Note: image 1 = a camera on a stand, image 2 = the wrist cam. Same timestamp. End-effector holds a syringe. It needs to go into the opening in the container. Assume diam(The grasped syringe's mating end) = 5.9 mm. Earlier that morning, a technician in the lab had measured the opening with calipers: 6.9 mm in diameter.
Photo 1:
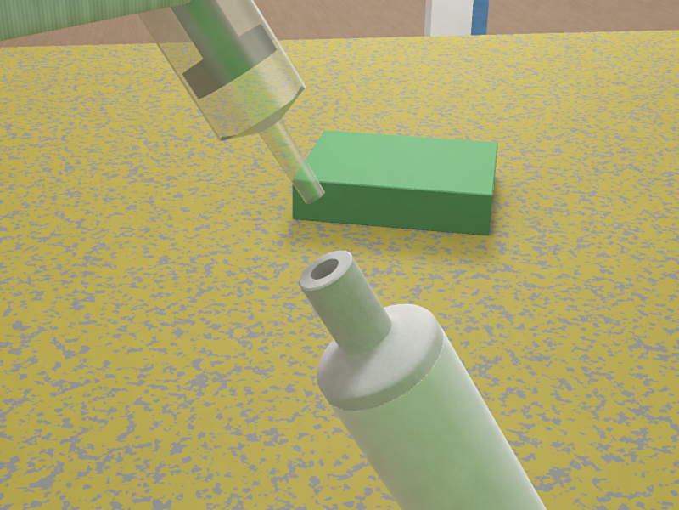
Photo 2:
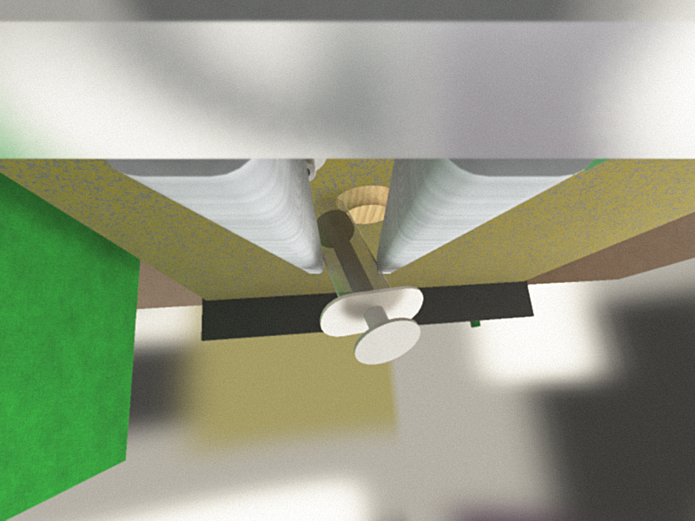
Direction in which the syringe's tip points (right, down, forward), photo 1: [0.52, 0.81, 0.27]

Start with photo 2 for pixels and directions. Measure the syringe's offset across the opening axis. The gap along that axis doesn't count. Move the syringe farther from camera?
No
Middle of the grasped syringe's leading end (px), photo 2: [317, 193]
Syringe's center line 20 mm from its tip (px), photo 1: [266, 119]

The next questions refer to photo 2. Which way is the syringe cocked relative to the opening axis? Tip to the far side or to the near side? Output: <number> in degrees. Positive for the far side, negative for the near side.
1

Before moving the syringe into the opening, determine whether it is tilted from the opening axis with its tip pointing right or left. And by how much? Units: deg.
11° left

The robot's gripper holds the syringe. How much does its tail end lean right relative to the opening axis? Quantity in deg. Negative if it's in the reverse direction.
11
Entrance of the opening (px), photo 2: [304, 172]
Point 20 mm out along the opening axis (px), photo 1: [278, 196]
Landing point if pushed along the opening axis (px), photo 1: [342, 242]
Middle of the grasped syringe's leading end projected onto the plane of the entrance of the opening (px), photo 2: [316, 181]
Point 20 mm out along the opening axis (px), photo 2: [305, 192]
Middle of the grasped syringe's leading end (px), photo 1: [315, 198]
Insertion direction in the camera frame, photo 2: [-0.12, -0.71, 0.69]
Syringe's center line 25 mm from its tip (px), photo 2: [329, 218]
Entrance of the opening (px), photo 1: [324, 269]
